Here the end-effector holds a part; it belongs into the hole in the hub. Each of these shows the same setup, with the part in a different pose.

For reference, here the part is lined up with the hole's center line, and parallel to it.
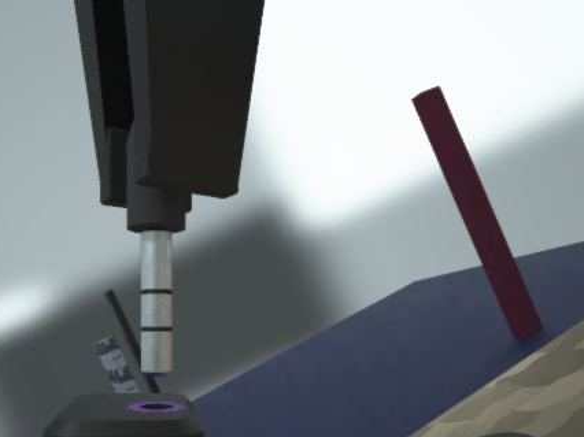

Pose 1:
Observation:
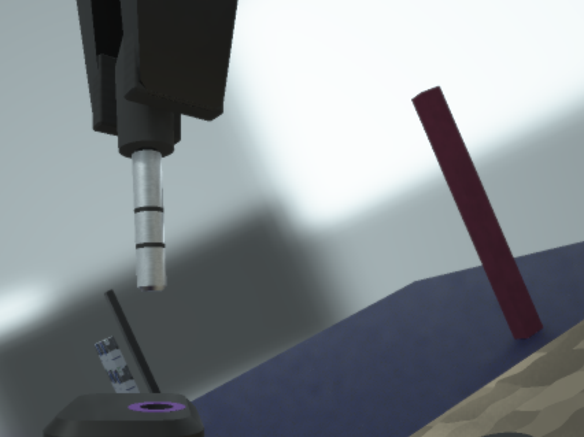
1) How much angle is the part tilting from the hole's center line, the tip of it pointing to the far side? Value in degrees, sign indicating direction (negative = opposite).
1

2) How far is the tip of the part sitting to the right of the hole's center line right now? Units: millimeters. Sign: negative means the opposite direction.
-1

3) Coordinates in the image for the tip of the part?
[152, 291]

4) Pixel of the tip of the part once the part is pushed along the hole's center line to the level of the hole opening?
[152, 402]

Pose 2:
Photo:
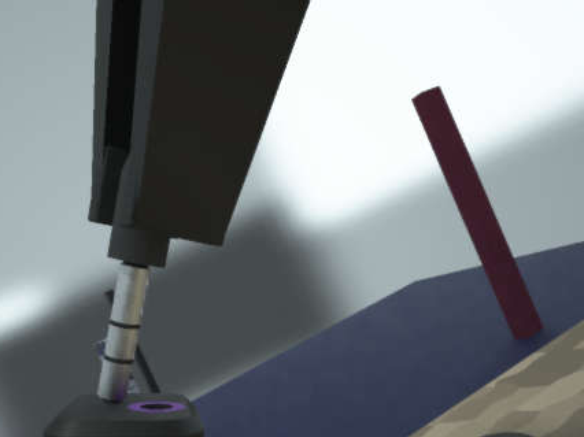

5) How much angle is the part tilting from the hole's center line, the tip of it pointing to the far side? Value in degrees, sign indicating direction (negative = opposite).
10

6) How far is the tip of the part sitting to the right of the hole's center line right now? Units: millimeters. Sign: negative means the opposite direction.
-10

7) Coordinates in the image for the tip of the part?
[111, 399]

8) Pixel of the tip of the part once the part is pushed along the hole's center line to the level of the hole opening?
[111, 402]

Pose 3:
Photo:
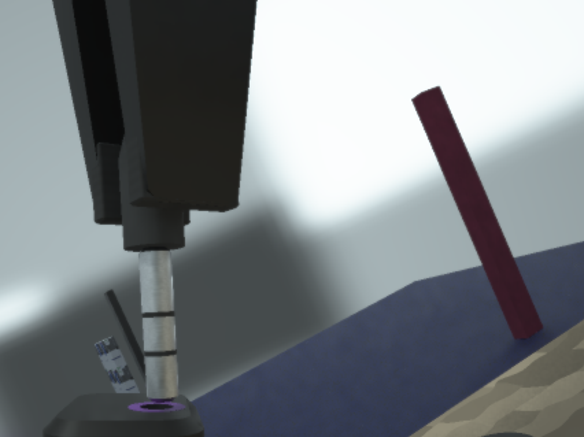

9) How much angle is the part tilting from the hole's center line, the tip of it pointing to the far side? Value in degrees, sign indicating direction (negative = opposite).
2

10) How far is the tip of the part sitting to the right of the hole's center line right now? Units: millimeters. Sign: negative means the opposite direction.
1

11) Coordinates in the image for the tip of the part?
[163, 400]

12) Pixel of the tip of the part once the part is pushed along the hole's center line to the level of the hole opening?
[163, 410]

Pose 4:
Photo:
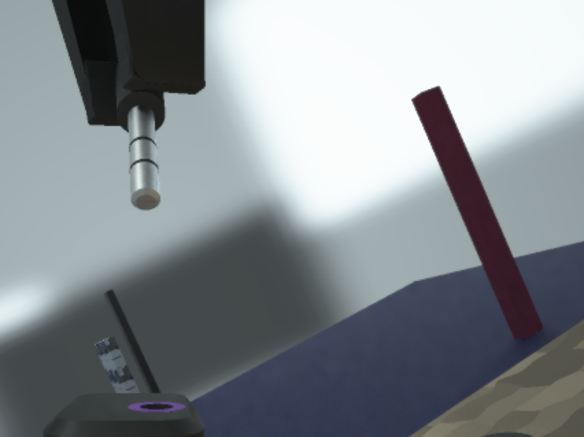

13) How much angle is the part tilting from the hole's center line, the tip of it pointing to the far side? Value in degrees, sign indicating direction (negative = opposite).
-32

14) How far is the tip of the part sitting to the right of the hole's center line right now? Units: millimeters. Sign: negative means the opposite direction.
-2

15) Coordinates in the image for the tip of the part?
[145, 202]

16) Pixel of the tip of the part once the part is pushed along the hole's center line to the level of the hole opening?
[146, 403]

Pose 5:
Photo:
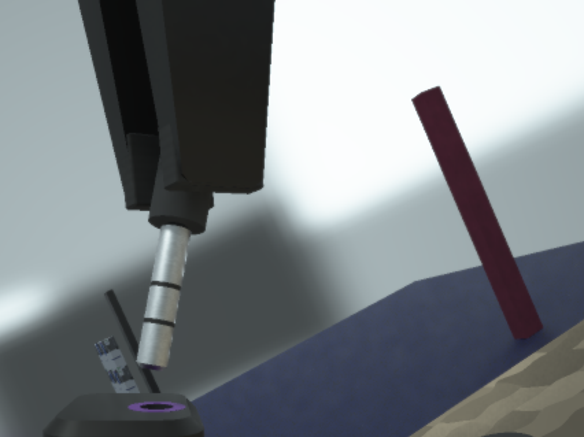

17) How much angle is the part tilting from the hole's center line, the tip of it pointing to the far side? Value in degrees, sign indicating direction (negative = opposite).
-4

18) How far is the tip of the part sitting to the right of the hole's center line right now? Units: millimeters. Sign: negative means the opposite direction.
-1

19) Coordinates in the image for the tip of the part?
[151, 369]

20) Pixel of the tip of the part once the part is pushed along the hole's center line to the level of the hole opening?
[151, 408]

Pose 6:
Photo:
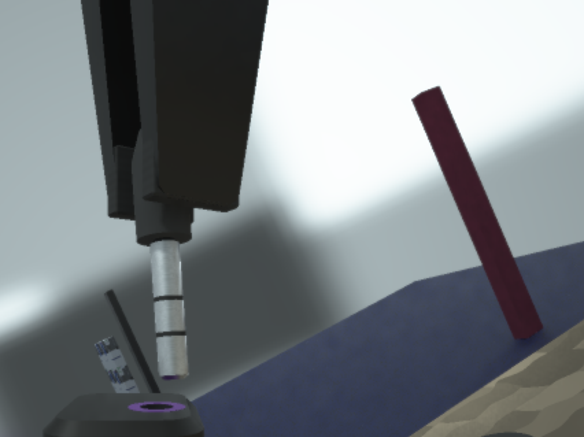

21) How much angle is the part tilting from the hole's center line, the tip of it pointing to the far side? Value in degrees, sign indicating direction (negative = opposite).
-5

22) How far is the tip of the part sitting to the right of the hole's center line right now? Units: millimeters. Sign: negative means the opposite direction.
4

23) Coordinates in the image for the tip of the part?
[174, 379]

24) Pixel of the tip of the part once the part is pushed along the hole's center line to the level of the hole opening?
[174, 404]

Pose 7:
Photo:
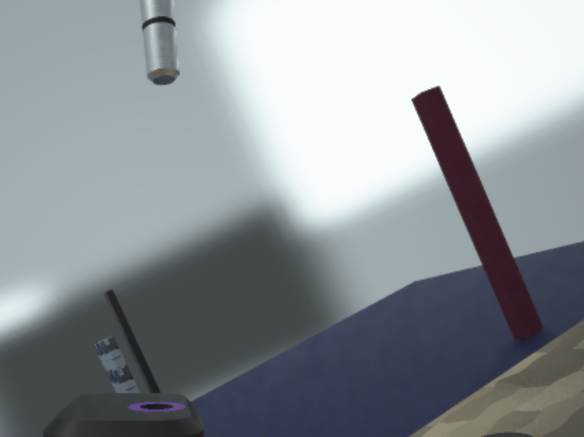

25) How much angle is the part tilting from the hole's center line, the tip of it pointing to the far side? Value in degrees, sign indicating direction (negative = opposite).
5

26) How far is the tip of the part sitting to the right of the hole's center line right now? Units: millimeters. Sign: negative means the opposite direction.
2

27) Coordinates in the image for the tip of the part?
[163, 80]

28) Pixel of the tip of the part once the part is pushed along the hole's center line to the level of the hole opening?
[164, 411]
